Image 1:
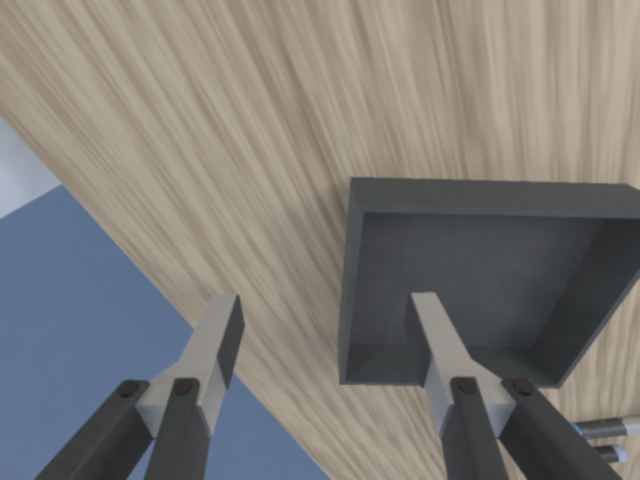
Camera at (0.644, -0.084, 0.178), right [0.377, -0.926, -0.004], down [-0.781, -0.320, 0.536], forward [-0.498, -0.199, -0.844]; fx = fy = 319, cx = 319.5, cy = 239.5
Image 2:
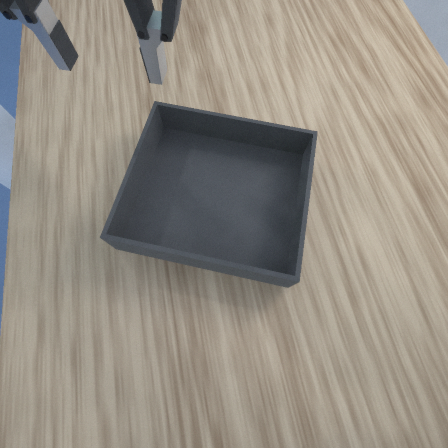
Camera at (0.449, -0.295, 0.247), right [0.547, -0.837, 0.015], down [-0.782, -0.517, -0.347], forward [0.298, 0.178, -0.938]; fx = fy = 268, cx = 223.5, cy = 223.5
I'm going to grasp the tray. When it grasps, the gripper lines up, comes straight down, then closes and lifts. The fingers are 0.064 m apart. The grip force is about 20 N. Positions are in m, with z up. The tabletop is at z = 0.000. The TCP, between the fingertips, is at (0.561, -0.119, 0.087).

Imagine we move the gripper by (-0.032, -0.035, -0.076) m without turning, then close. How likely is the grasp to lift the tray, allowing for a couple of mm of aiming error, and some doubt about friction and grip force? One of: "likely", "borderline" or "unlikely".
likely

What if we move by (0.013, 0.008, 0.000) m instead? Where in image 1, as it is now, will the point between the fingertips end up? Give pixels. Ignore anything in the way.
(316, 280)

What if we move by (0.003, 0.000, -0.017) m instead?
(326, 276)

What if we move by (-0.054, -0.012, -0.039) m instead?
(307, 329)

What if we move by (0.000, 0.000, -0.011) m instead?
(323, 291)
